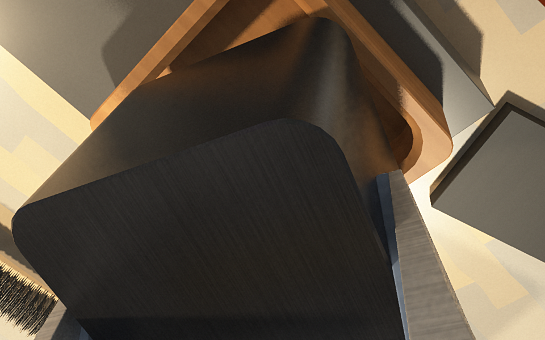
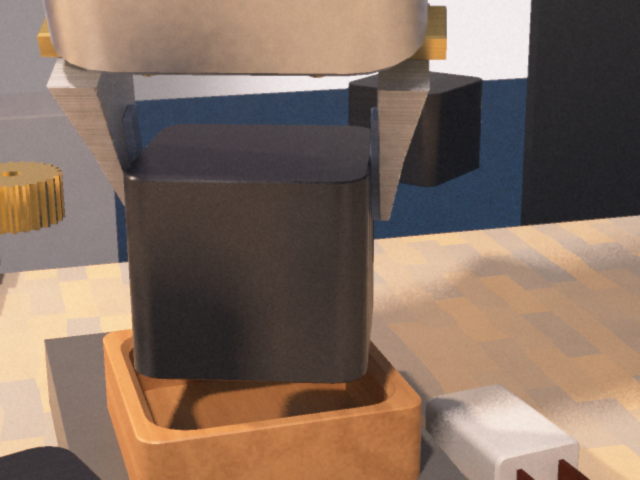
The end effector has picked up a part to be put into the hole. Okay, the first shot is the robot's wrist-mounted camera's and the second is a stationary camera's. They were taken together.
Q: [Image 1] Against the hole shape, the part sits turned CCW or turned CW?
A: CW
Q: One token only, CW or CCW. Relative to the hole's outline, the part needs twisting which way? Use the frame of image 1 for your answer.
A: CCW
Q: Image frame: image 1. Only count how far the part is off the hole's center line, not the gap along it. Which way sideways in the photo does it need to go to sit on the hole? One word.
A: left
